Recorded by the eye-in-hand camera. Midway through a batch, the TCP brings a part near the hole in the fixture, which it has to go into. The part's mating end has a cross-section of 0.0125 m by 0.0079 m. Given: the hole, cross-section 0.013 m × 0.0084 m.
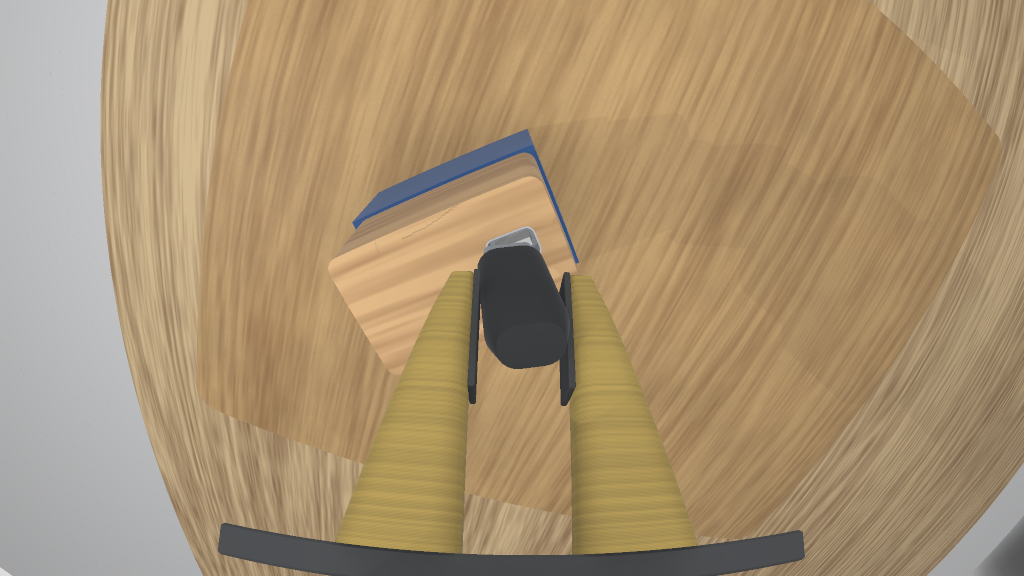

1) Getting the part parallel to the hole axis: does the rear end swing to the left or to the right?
left

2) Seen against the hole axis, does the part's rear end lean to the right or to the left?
right

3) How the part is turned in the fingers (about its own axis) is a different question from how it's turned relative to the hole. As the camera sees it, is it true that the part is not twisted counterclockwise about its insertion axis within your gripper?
No

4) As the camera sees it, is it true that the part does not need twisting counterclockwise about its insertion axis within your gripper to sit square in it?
Yes

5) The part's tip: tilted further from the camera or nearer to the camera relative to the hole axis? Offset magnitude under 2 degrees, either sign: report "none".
none

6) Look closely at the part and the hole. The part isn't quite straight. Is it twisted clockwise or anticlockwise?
clockwise

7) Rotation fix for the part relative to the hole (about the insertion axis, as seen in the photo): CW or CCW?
CCW

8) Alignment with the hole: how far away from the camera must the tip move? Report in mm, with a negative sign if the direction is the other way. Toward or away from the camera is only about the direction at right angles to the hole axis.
-1.3

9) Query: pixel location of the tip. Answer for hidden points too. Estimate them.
[508, 257]

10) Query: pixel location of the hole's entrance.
[513, 248]

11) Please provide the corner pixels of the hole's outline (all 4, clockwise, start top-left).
[484, 243], [530, 225], [542, 253], [497, 270]

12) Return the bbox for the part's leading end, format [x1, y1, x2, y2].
[482, 241, 532, 274]

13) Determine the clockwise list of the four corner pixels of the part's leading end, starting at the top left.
[482, 246], [530, 241], [532, 269], [485, 274]

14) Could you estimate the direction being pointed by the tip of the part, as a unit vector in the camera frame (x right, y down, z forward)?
[-0.10, -0.42, 0.90]

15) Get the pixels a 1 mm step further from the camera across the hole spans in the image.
3.5

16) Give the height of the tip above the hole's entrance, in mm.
3.1 mm

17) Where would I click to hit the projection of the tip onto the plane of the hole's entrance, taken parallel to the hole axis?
[508, 253]

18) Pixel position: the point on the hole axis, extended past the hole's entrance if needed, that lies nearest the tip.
[513, 252]

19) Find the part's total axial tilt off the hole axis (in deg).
5 degrees
